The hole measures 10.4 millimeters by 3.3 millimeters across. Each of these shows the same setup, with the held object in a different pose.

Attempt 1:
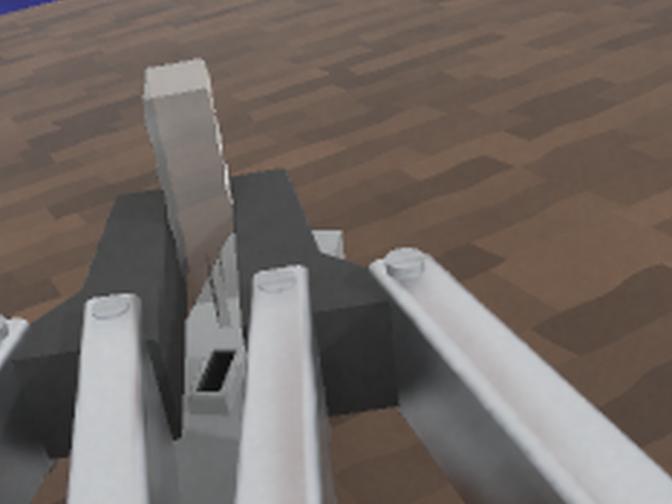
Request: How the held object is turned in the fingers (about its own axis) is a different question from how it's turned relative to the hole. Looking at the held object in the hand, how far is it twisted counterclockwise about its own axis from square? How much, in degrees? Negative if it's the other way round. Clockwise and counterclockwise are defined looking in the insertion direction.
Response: 2

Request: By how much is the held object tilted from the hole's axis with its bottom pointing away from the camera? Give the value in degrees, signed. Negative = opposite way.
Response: 0

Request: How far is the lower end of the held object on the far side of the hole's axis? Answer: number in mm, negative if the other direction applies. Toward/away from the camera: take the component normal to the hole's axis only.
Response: 2

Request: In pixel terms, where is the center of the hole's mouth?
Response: [216, 370]

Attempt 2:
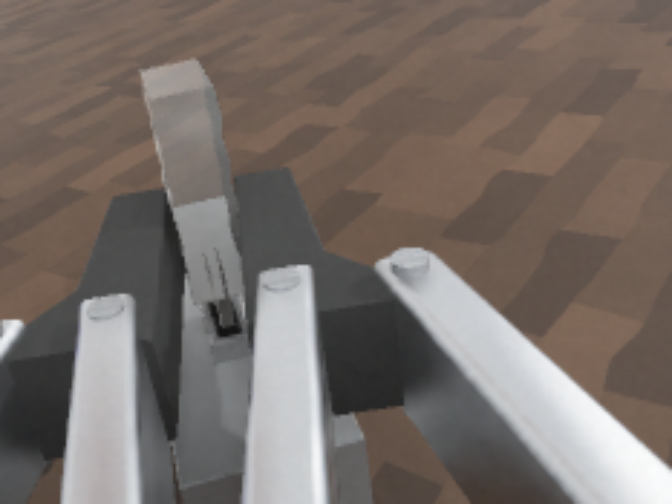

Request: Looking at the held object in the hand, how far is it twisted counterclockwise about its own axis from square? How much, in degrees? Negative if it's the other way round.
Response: 9

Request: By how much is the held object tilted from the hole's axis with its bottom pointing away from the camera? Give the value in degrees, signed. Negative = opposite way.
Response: 0

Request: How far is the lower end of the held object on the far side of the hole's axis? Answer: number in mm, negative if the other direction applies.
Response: 0

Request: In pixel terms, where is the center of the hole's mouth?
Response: [224, 317]

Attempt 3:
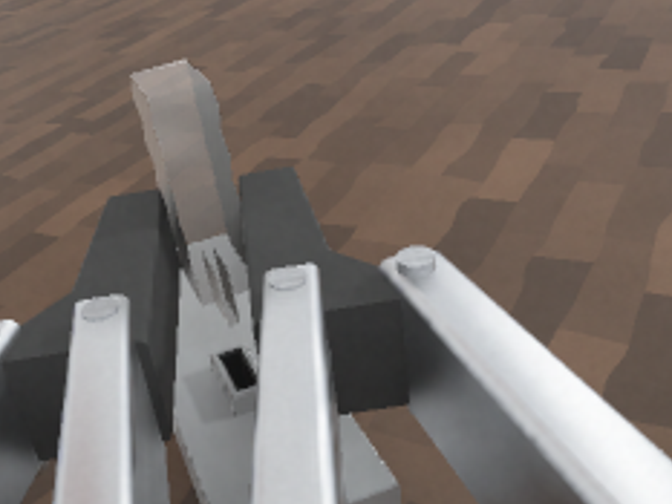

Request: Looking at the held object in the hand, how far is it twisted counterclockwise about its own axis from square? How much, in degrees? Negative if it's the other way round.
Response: 15

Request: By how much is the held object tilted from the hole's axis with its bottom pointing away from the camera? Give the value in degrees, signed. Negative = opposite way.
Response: -1

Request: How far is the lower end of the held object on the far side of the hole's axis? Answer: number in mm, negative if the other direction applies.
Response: 3

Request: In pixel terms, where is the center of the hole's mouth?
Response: [238, 368]

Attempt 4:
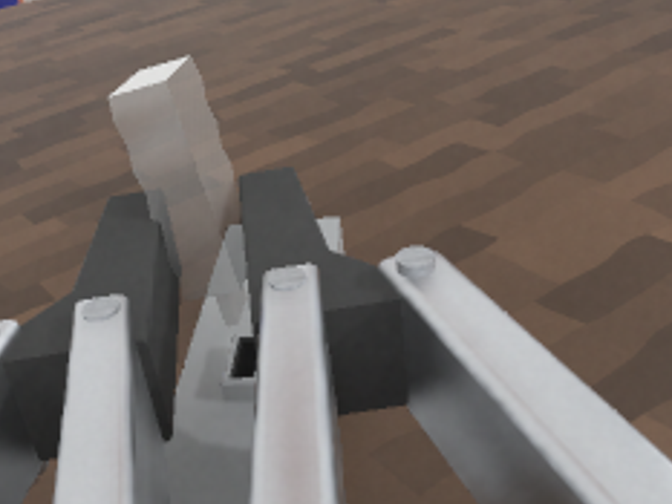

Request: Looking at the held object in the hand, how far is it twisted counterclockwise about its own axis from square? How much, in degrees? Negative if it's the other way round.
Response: -12

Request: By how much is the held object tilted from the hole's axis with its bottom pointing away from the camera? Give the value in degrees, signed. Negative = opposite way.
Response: -7

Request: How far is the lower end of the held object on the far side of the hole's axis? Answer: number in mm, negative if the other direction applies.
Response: 0

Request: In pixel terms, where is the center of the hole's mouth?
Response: [246, 356]

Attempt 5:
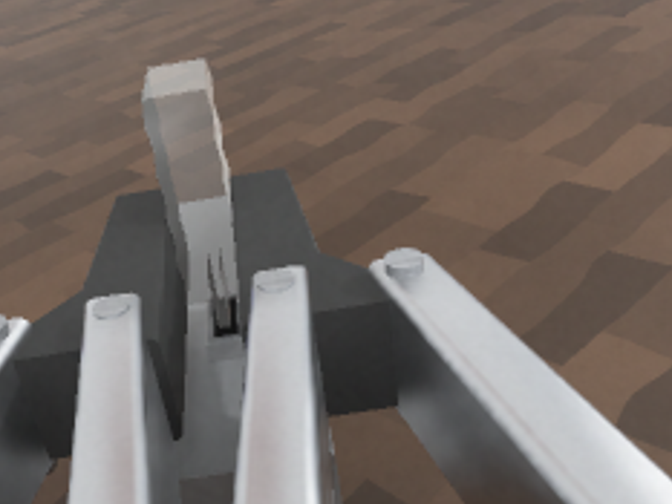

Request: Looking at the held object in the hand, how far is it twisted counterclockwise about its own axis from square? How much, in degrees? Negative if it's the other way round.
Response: 0

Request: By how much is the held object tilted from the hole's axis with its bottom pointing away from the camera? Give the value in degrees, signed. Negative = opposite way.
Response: 0

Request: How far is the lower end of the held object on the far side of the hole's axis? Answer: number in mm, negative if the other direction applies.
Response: 0

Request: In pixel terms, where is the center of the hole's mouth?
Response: [225, 316]

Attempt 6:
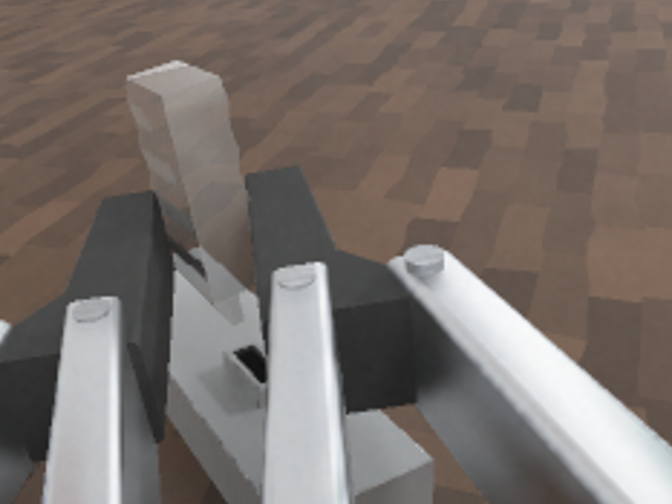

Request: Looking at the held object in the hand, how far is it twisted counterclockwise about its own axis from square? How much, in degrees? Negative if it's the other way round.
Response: 26

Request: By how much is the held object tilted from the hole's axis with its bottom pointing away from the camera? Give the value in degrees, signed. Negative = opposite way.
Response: 1

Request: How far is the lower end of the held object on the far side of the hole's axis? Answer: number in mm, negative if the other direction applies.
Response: -1

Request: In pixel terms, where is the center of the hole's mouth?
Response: [256, 363]

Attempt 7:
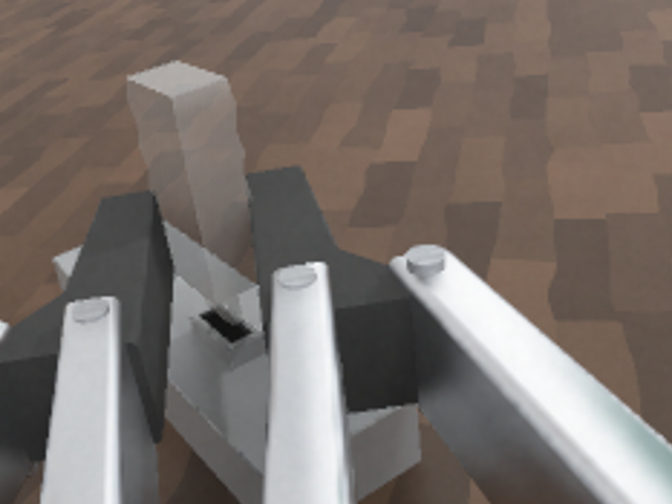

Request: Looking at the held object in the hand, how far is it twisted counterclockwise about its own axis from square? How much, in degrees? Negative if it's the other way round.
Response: 30

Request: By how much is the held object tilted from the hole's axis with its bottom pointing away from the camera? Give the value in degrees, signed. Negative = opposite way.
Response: 0

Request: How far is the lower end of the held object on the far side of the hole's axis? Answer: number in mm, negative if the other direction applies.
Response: 0

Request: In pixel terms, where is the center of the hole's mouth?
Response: [225, 323]

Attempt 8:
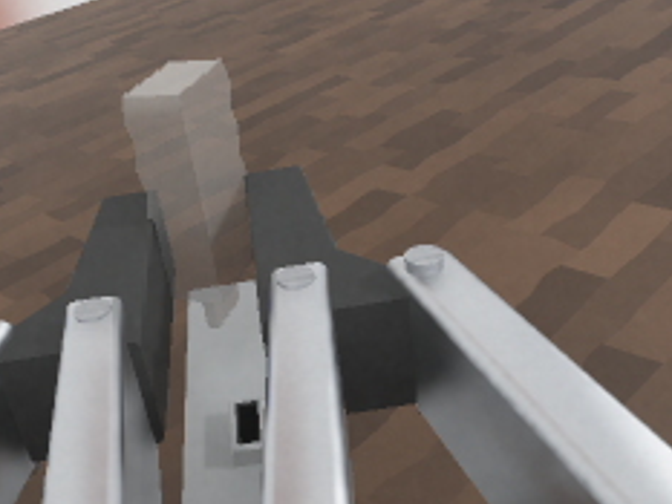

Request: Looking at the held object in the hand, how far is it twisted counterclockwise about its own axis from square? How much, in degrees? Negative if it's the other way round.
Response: -25

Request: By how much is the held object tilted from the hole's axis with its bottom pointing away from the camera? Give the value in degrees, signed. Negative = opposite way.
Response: 0

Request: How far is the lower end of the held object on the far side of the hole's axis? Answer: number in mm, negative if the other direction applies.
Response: 0

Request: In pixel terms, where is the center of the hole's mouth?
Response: [247, 421]
